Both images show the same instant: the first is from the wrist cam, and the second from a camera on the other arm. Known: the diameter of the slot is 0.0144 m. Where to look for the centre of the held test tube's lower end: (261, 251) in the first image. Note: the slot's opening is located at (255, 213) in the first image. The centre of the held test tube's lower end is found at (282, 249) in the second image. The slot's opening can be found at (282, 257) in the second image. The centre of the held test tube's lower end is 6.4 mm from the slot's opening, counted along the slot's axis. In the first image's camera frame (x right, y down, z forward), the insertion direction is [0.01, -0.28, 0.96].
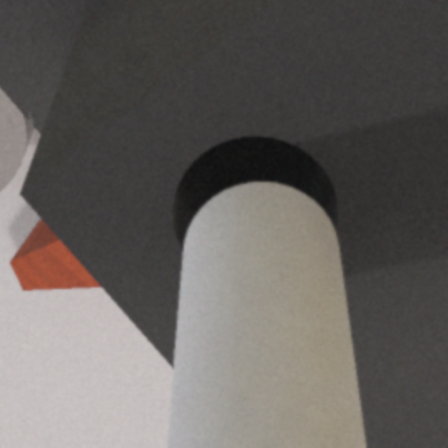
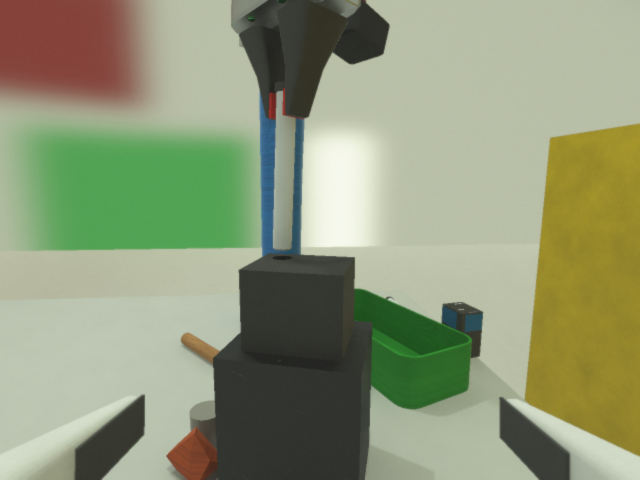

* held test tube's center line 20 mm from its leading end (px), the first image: (263, 355)
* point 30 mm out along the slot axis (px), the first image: (250, 379)
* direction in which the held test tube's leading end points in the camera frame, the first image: [-0.01, -0.24, 0.97]
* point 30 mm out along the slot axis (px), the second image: (282, 214)
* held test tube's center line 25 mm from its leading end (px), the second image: (283, 212)
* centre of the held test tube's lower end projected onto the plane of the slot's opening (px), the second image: (282, 258)
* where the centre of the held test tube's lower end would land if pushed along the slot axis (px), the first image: (261, 221)

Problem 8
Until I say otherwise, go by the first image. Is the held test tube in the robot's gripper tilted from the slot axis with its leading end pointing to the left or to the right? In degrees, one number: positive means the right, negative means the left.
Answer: -1

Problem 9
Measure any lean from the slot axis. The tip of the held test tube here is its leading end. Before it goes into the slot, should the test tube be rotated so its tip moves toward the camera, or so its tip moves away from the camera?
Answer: It should be rotated so its tip moves toward the camera.

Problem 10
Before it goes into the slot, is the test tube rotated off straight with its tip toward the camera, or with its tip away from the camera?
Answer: It's rotated with its tip away from the camera.

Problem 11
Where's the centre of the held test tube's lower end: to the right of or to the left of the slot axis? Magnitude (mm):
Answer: 1 mm right

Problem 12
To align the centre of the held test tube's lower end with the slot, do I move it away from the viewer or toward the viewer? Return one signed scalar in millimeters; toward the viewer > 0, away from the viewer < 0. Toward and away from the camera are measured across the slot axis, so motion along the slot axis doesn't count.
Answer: 1

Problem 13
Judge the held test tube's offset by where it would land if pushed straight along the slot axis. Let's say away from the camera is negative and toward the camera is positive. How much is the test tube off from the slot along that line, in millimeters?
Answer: -1 mm

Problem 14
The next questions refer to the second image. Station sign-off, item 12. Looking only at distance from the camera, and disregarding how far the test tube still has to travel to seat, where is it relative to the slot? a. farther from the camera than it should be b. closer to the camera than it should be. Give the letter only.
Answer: b

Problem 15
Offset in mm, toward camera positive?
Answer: 1 mm
